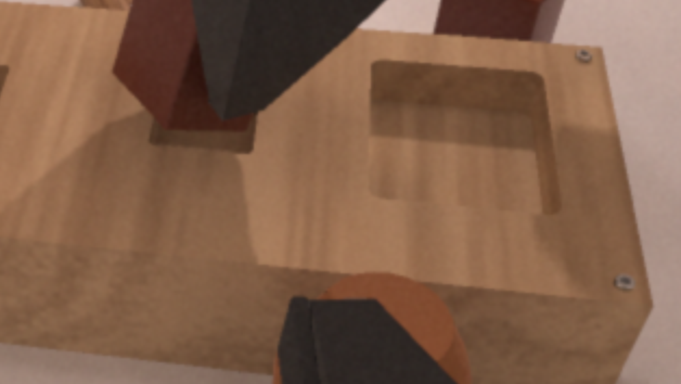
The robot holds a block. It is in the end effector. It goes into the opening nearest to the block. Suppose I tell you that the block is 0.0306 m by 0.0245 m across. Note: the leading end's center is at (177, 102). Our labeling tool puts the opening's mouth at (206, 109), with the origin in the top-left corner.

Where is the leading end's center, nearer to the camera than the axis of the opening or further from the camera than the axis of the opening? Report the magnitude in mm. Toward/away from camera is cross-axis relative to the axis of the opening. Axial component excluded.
nearer, 7 mm
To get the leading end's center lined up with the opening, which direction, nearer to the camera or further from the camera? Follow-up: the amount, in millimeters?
further, 7 mm
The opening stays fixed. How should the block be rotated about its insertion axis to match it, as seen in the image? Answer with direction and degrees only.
clockwise 33.4 degrees
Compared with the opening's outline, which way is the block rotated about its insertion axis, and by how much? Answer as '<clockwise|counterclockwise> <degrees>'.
counterclockwise 33.4
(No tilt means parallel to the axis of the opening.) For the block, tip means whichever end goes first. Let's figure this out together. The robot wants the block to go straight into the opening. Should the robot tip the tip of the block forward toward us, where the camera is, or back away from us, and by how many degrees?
Back away from us, 15.8 degrees.
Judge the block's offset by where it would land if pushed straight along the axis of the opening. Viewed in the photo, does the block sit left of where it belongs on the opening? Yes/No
Yes
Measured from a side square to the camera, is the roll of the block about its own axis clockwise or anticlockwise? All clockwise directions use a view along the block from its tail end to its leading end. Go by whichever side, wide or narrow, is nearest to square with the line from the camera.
anticlockwise
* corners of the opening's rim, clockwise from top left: (164, 67), (262, 75), (252, 155), (147, 145)
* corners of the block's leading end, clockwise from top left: (113, 74), (188, 78), (244, 132), (165, 130)
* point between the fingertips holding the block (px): (195, 57)
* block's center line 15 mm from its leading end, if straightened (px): (179, 53)
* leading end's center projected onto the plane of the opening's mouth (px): (176, 125)
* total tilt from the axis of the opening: 21.4°
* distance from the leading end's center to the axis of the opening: 10 mm
